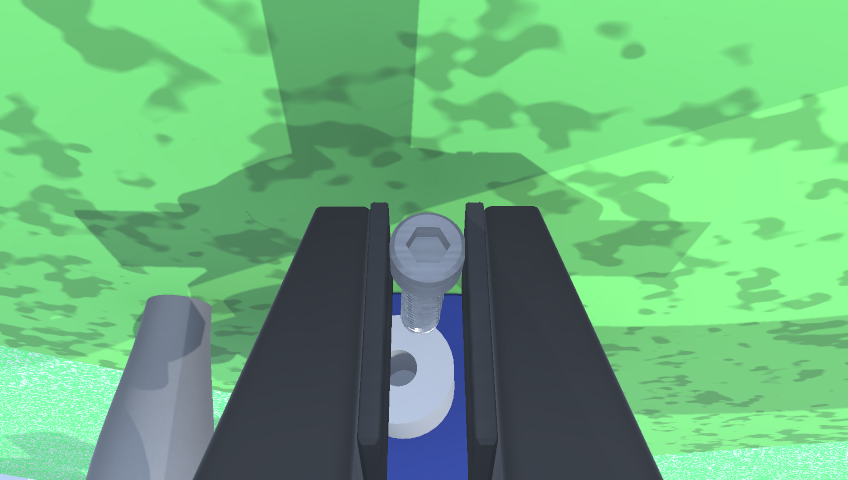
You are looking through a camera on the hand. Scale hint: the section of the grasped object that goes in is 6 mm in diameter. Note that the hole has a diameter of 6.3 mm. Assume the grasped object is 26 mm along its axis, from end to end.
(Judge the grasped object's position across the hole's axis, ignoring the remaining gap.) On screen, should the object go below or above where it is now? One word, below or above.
below
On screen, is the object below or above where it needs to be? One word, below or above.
above
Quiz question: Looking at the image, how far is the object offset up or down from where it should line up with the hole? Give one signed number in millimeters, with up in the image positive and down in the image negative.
+4 mm
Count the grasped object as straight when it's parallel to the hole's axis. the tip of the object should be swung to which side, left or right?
right
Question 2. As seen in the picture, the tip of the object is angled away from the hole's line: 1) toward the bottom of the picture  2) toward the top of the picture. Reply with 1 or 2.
1
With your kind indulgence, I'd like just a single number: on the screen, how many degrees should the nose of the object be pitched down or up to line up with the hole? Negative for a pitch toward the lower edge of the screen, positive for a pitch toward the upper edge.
+2°
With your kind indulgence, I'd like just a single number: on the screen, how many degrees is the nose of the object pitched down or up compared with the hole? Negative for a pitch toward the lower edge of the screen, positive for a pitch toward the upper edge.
-2°
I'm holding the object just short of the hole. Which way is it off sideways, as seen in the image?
Right.
